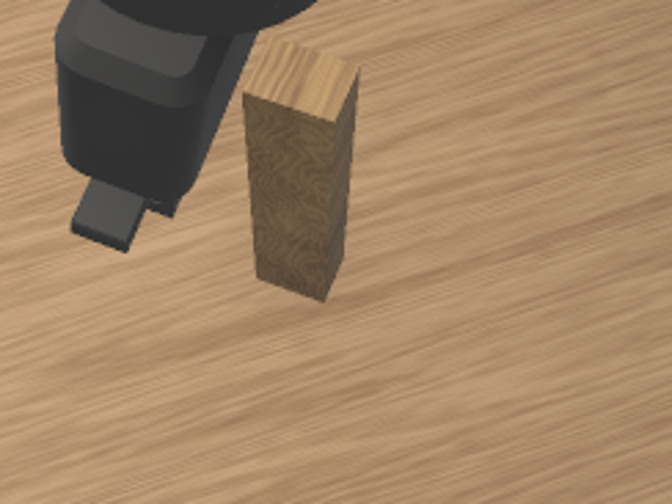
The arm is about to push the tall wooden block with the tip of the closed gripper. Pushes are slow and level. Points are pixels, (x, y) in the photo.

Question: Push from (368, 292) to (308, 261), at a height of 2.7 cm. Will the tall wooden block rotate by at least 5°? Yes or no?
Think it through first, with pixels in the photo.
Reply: In the photo, it goes mostly left.
The center of mass is at (300, 187). Projected to the push's height, it's at (300, 236).
The push's line passes below the center of mass.
Pushing left, below the center of mass, turns it clockwise.
Answer: Yes
